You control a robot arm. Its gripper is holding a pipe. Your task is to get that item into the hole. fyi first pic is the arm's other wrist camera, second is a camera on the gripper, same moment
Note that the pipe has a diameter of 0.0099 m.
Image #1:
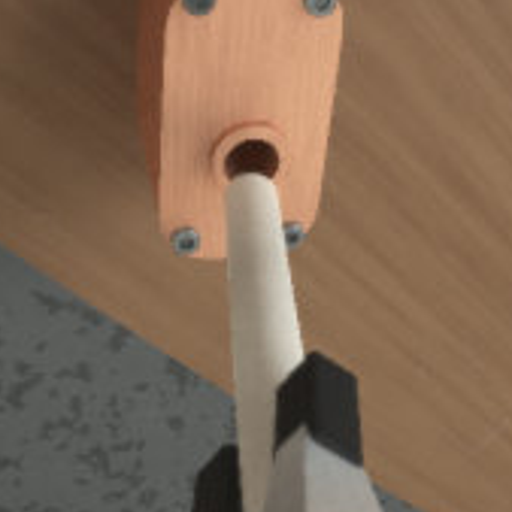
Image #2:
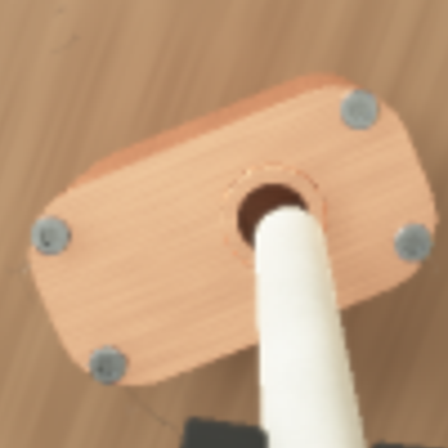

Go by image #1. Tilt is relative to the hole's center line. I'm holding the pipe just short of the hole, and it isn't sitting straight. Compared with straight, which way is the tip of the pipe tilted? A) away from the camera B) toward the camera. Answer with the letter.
A
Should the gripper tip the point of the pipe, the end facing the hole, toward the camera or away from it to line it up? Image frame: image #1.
Toward the camera
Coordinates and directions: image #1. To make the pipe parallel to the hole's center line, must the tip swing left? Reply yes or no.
yes
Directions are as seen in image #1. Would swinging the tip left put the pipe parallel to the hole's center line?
yes
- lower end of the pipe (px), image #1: (250, 197)
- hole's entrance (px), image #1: (251, 164)
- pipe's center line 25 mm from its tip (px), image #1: (258, 270)
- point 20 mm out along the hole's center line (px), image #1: (275, 218)
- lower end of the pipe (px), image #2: (289, 240)
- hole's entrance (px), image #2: (273, 219)
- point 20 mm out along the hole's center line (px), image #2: (275, 242)
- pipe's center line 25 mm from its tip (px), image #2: (297, 307)
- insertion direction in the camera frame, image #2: [-0.01, -0.02, 1.00]
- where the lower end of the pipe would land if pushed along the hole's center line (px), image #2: (287, 229)
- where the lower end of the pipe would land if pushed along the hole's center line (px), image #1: (239, 170)
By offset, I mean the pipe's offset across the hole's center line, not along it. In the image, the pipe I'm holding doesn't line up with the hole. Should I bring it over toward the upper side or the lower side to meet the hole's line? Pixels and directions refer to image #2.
upper
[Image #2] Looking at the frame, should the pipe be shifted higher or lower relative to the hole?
Higher
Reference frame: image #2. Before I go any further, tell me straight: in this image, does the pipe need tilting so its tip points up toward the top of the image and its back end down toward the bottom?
No
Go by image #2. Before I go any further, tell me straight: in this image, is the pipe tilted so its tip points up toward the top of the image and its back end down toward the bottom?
Yes
